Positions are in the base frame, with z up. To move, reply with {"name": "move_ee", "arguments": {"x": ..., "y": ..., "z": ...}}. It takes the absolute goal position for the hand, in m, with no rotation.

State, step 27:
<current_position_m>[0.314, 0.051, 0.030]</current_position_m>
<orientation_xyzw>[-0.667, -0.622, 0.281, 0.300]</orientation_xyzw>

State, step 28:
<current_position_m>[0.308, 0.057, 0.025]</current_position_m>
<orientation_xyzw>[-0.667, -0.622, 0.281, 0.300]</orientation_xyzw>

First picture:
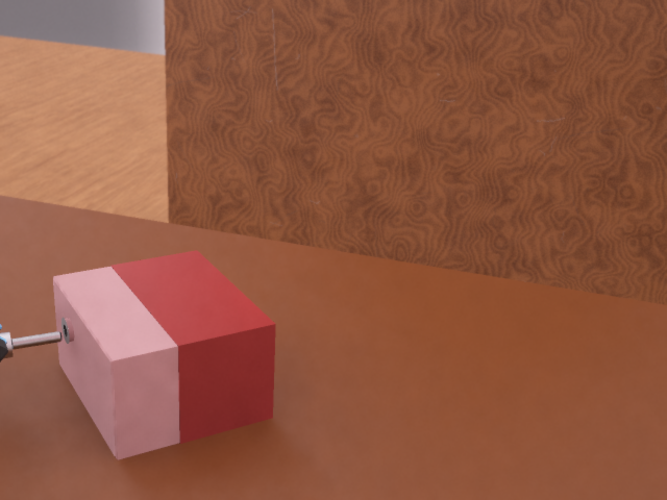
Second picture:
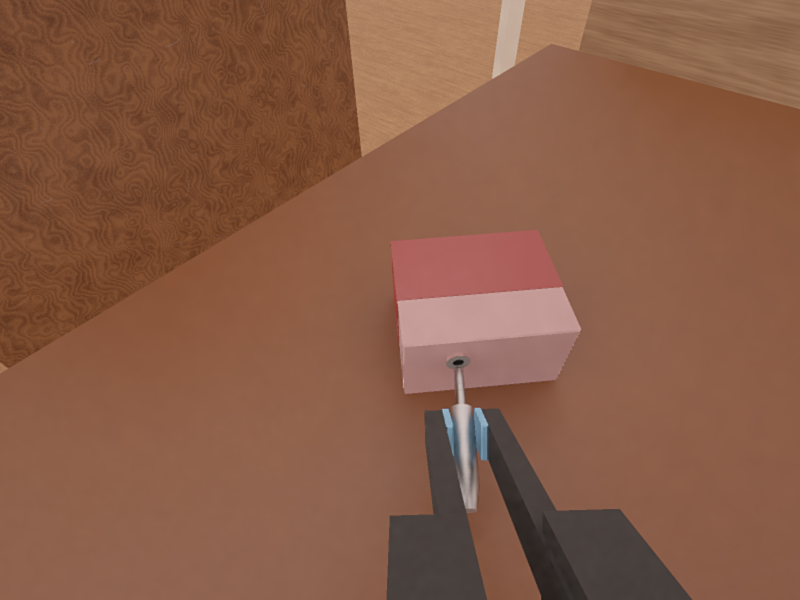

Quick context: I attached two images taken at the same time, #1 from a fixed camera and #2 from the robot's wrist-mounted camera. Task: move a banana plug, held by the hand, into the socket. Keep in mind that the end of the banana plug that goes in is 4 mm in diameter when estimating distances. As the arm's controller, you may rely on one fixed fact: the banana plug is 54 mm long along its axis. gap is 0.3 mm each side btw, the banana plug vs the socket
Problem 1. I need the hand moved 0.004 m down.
{"name": "move_ee", "arguments": {"x": 0.308, "y": 0.057, "z": 0.021}}
